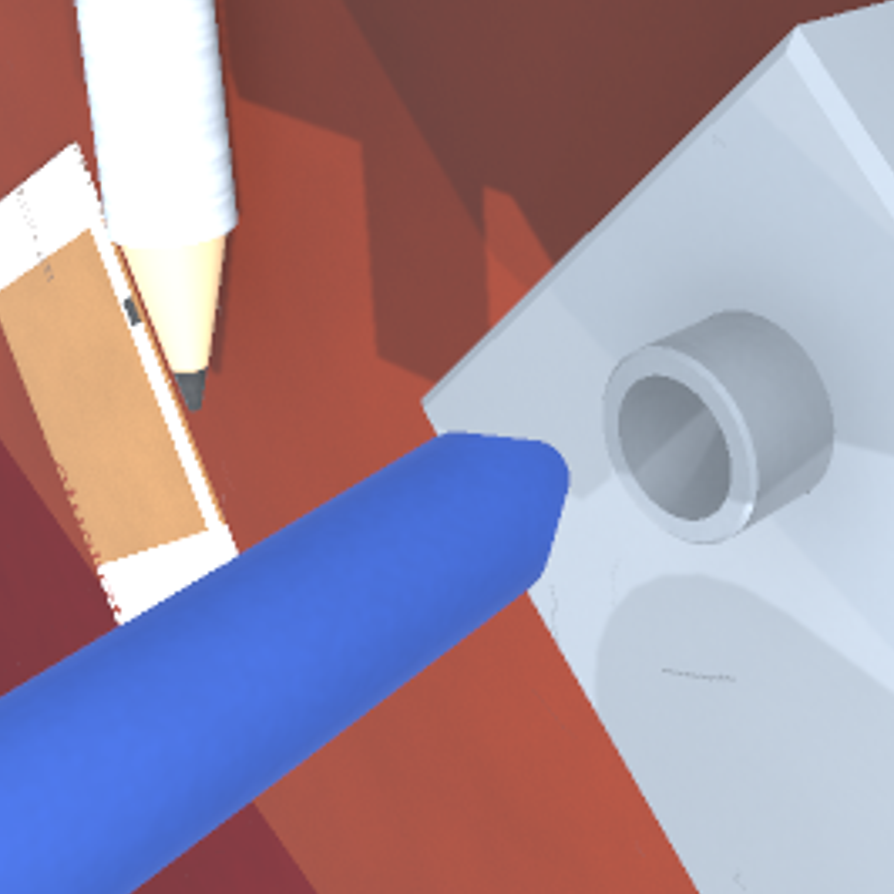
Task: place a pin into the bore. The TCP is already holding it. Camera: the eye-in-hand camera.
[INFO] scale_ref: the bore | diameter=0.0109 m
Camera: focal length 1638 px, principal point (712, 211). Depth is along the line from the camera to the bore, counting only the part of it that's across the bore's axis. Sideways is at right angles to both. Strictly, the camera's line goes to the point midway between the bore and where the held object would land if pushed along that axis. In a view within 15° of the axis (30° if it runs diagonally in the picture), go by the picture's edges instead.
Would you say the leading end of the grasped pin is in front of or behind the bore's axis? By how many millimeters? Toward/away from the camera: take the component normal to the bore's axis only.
in front, 7.4 mm
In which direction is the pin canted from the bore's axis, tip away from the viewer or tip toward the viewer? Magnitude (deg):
away, 7°
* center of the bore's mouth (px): (673, 448)
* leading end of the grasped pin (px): (543, 470)
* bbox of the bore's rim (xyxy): [618, 375, 731, 520]
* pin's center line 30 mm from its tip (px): (147, 739)
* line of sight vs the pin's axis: 46°
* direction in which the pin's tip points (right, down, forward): [0.53, -0.29, 0.80]
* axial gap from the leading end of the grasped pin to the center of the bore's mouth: 16.4 mm
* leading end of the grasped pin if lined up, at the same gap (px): (499, 538)
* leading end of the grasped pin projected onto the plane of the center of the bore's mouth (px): (720, 383)
